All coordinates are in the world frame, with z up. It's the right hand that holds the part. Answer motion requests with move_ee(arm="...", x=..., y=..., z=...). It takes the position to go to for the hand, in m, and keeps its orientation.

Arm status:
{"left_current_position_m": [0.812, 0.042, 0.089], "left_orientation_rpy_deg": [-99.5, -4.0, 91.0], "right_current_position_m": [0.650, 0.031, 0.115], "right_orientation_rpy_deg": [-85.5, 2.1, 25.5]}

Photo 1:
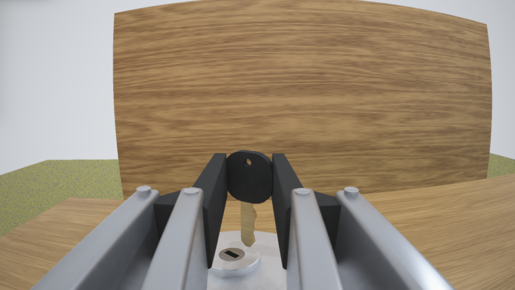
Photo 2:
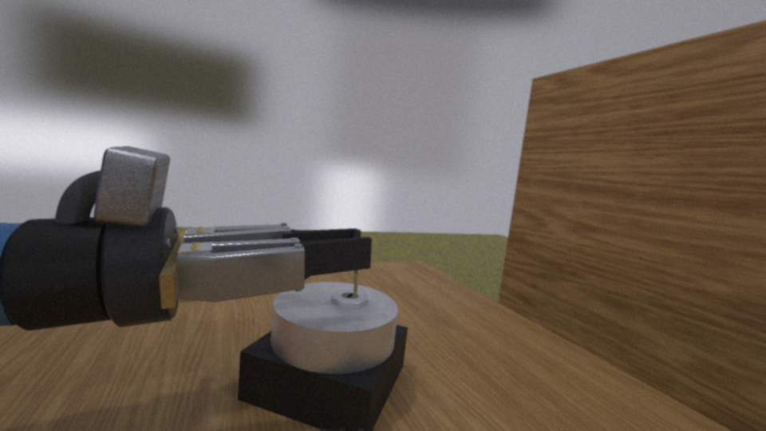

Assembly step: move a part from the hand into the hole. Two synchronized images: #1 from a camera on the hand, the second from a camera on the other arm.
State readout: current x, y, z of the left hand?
[0.812, 0.042, 0.089]

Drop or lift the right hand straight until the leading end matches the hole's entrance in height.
move_ee(arm="right", x=0.650, y=0.031, z=0.110)
